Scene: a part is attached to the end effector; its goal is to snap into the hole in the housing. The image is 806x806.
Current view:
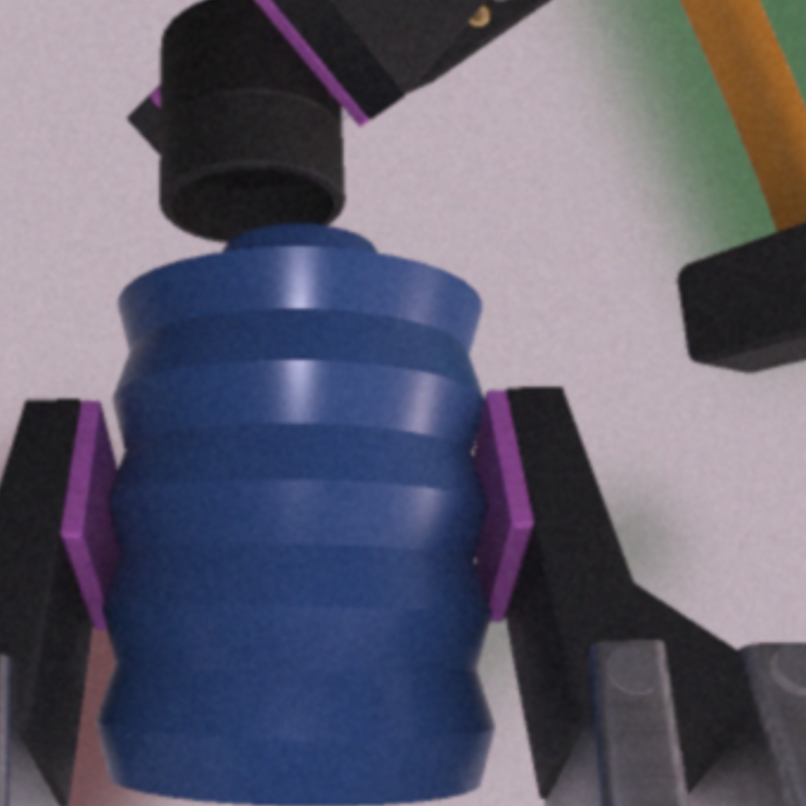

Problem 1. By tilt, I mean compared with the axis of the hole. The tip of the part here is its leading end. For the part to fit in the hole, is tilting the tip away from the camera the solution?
Yes

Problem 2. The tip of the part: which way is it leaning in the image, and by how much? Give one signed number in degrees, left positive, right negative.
-2°

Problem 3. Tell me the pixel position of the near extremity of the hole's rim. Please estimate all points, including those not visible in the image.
[249, 168]

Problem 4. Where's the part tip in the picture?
[299, 254]

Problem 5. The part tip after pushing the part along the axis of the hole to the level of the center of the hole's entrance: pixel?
[298, 210]

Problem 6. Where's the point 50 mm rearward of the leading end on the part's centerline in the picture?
[295, 652]

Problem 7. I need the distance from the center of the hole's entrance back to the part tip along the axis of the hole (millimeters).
6.1 mm

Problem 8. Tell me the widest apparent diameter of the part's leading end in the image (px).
153 px

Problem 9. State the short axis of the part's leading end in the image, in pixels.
57 px

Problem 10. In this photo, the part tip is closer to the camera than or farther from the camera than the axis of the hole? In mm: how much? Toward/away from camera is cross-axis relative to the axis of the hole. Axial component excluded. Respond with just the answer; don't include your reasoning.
Farther, 1.0 mm

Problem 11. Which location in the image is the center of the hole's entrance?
[252, 208]
